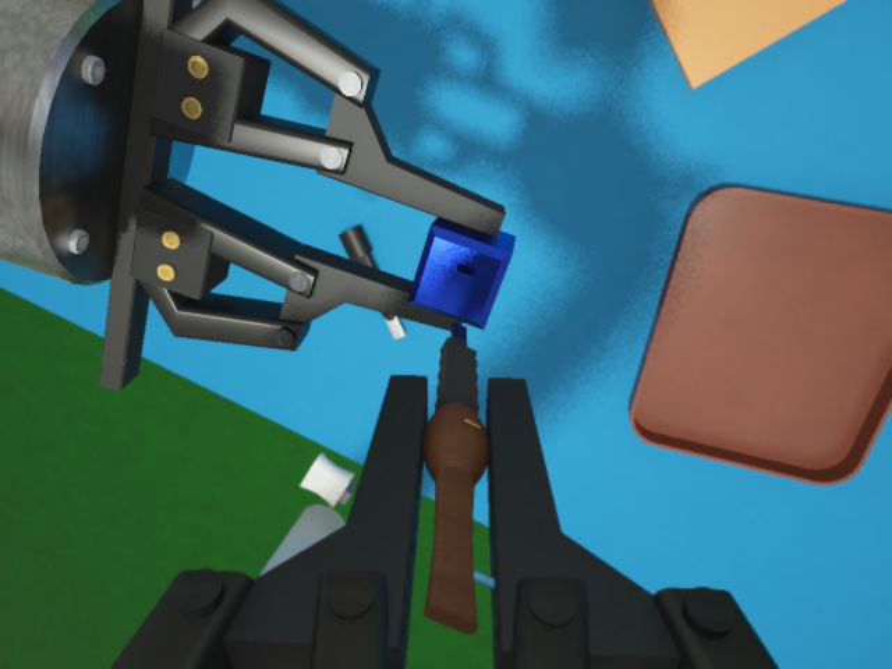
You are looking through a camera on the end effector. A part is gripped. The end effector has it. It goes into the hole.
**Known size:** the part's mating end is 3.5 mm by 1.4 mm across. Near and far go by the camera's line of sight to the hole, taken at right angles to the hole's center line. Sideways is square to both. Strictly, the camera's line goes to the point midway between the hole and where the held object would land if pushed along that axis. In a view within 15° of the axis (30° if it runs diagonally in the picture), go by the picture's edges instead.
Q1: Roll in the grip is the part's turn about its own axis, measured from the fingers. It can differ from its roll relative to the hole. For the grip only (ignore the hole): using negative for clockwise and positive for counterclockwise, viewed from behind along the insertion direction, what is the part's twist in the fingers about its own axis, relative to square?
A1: -27°

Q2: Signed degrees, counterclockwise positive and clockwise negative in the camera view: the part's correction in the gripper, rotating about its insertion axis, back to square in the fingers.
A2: 27°

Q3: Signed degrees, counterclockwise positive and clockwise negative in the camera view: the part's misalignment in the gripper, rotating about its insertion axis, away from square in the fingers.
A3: -27°

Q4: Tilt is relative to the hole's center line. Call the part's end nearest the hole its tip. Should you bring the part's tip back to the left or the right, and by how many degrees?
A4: The right, 7°

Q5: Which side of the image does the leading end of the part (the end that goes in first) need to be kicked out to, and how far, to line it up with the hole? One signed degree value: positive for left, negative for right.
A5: -7°

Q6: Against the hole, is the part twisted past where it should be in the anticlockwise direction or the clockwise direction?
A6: clockwise

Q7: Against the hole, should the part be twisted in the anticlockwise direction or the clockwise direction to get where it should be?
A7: anticlockwise

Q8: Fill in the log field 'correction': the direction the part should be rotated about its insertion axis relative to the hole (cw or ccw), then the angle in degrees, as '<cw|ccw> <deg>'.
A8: ccw 11

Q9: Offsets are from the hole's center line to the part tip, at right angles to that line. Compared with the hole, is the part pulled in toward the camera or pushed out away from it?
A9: Pushed out

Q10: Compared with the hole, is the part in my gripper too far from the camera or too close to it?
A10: It's too far from the camera.
